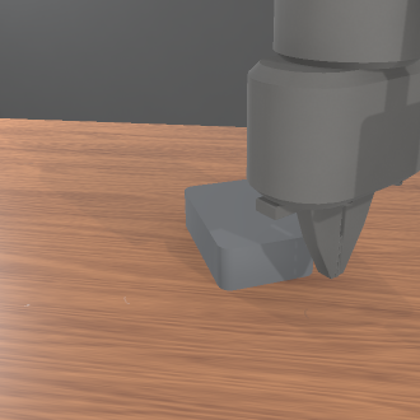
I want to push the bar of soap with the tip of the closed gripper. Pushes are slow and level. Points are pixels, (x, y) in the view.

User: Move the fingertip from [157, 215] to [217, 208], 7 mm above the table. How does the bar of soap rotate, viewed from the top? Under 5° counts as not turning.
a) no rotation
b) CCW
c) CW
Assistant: c
